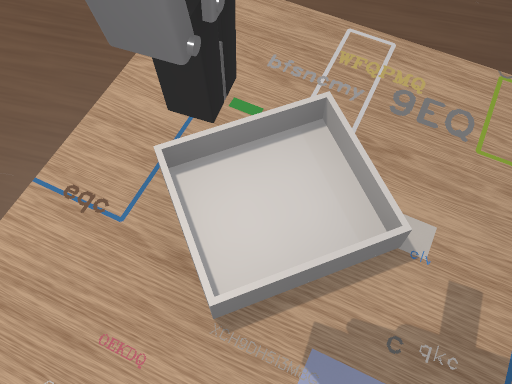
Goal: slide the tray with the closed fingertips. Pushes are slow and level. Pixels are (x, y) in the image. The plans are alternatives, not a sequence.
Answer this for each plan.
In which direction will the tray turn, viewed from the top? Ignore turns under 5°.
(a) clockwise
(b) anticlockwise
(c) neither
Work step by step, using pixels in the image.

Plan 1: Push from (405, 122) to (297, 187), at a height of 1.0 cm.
Center of mass: (275, 200)
Looking along the push, its line passes 0.1 cm left of the center of mass.
That leaves almost no lever to turn it.
Answer: c

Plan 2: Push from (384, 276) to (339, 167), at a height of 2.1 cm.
Center of mass: (275, 200)
Looking along the push, its line passes 4.2 cm right of the center of mass.
Pushing on the right turns it counterclockwise.
Answer: b

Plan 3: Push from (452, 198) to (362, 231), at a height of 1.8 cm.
Center of mass: (275, 200)
Looking along the push, its line passes 4.2 cm left of the center of mass.
Pushing on the left turns it clockwise.
Answer: a
